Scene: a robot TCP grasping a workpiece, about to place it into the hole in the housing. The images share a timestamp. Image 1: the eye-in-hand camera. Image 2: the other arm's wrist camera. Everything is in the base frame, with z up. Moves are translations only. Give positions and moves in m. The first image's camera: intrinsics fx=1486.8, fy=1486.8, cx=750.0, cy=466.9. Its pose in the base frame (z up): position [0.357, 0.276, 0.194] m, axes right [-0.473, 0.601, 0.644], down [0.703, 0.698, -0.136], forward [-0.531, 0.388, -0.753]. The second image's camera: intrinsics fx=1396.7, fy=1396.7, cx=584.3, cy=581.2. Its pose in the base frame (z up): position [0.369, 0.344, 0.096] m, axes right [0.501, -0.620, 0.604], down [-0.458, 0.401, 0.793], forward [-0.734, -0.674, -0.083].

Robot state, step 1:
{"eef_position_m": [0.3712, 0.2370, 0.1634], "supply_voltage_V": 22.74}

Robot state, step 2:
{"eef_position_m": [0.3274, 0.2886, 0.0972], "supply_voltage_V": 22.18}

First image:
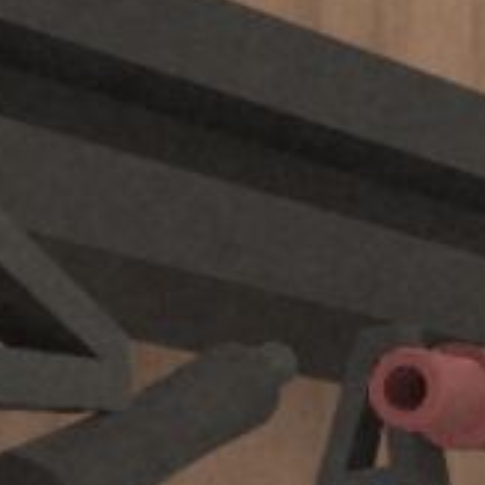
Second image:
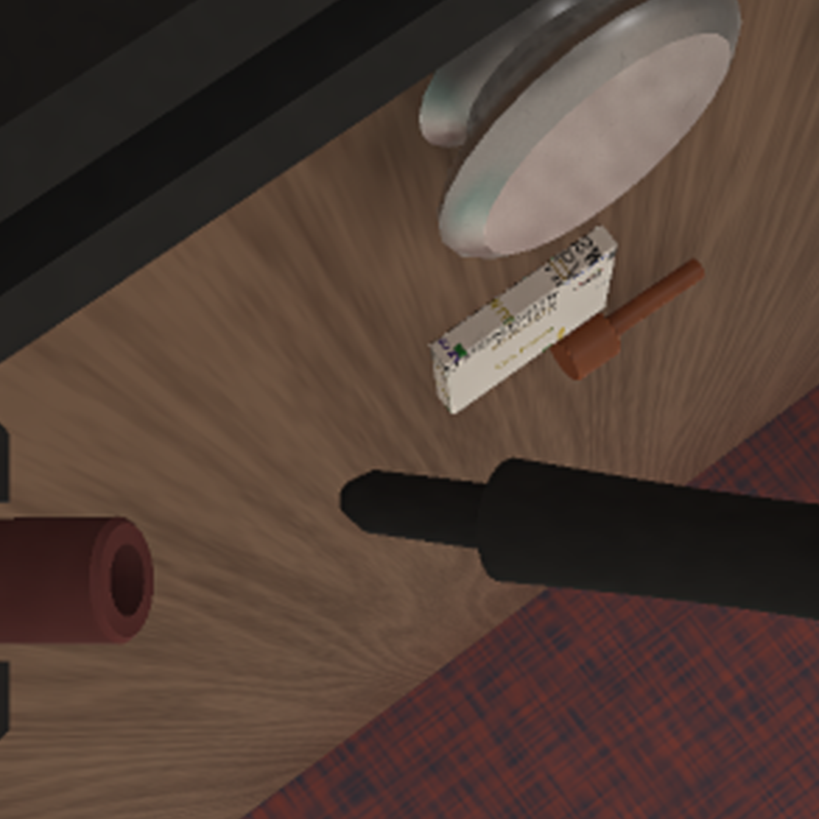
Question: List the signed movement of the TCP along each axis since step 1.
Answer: [-0.0438, 0.0516, -0.0662]
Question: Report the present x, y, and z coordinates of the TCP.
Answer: [0.3274, 0.2886, 0.0972]
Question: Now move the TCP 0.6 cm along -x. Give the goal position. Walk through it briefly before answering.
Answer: Now at [0.3274, 0.2886, 0.0972]
Move by [-0.0060, 0.0000, 0.0000]
x: 0.3274 - 0.0060 = 0.3214
y: 0.2886 + 0.0000 = 0.2886
z: 0.0972 + 0.0000 = 0.0972
=> [0.3214, 0.2886, 0.0972]
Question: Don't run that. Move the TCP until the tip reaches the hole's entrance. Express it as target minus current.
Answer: [-0.0085, 0.0103, -0.0040]
